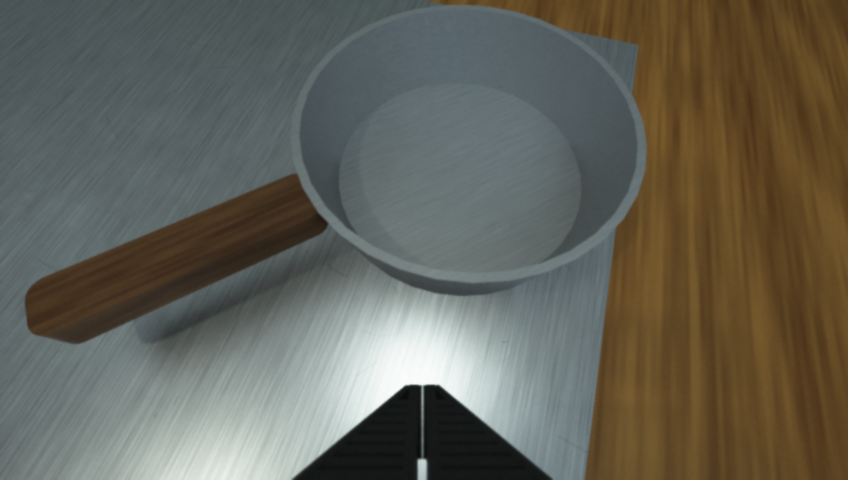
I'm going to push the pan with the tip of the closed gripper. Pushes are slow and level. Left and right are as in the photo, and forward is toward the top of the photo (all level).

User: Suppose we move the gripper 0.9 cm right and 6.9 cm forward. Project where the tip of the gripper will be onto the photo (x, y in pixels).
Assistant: (446, 206)

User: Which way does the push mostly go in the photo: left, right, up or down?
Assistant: up

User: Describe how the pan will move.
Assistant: It slides along with almost no turn.

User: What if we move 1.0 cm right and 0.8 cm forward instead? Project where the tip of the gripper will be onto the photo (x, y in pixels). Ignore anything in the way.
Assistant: (453, 372)

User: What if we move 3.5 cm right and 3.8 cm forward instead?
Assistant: (522, 283)

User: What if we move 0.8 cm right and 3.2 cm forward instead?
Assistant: (445, 298)

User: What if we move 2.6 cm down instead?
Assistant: (422, 405)

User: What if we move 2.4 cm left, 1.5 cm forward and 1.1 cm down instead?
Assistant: (351, 355)
